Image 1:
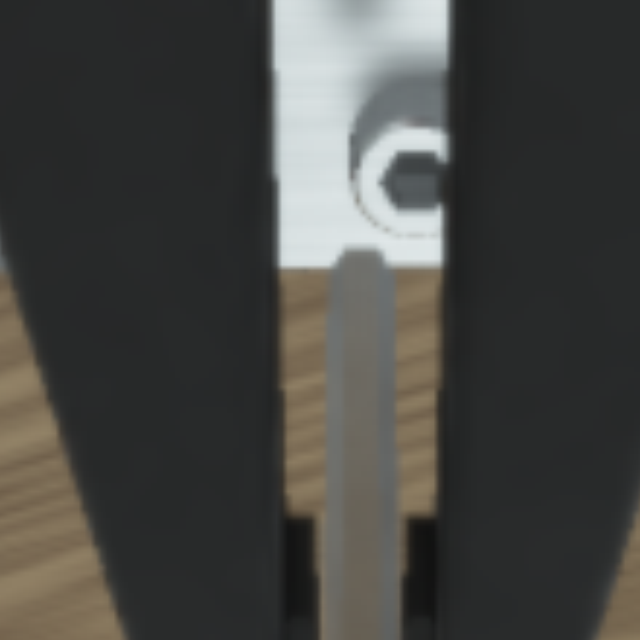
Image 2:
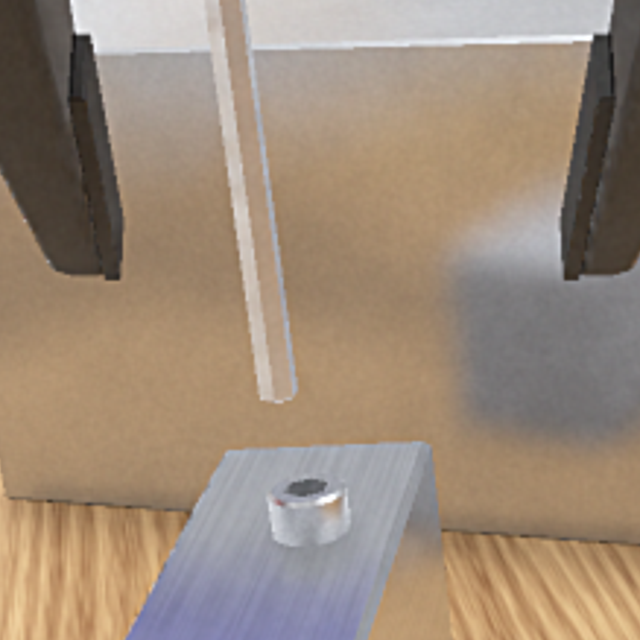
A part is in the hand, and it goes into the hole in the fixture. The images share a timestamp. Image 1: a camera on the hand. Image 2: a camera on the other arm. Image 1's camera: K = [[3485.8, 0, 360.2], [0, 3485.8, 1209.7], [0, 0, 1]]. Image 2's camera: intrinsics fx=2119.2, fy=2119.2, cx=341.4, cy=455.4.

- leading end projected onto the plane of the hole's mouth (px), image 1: (361, 172)
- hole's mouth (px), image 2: (306, 487)
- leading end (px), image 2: (279, 396)
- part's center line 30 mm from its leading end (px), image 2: (237, 91)
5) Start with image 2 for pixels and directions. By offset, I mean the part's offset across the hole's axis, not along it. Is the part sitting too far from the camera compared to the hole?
No
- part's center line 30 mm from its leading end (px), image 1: (361, 580)
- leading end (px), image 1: (361, 271)
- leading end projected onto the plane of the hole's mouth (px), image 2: (293, 501)
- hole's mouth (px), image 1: (416, 182)
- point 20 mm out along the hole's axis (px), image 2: (280, 298)
